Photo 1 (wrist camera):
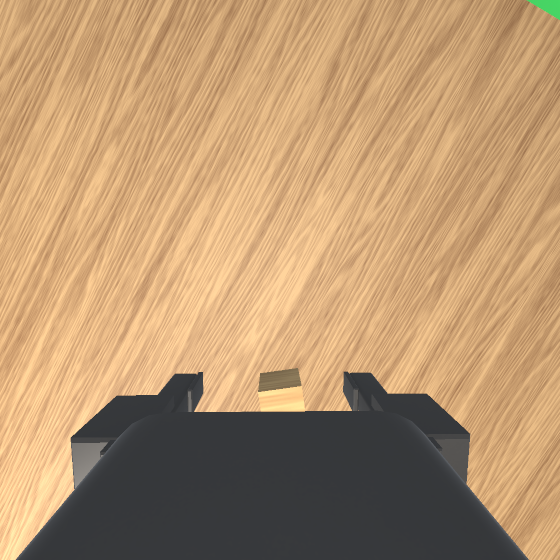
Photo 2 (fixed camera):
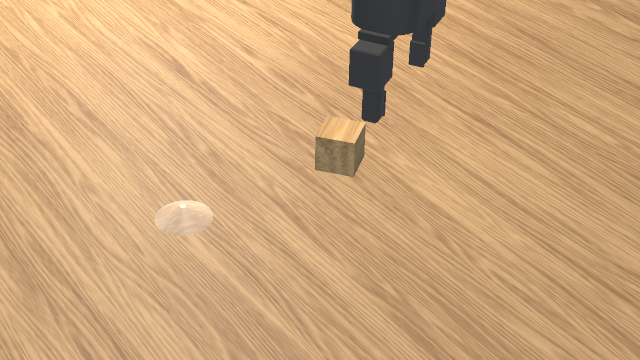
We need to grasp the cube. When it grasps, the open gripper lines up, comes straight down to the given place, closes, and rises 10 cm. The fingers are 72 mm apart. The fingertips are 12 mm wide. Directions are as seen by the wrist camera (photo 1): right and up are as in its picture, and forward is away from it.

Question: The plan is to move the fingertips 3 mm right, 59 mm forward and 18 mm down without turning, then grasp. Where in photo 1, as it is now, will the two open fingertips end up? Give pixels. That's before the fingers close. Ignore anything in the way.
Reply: (230, 377) and (329, 376)

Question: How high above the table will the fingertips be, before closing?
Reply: 14 mm

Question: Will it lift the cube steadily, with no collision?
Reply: Yes.

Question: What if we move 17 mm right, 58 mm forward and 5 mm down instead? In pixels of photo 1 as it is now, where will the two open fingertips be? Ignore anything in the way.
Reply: (249, 360) and (349, 359)

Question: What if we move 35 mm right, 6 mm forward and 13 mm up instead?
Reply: (272, 354) and (406, 353)

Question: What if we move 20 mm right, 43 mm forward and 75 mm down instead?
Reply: (250, 471) and (358, 469)

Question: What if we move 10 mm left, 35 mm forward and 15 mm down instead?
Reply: (202, 385) and (315, 385)

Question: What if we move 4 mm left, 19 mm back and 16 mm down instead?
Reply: (183, 432) and (344, 431)

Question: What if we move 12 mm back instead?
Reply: (196, 391) and (348, 390)

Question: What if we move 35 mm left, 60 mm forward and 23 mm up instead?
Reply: (178, 320) and (276, 320)

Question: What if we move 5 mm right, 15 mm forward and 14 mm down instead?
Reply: (218, 397) and (345, 396)
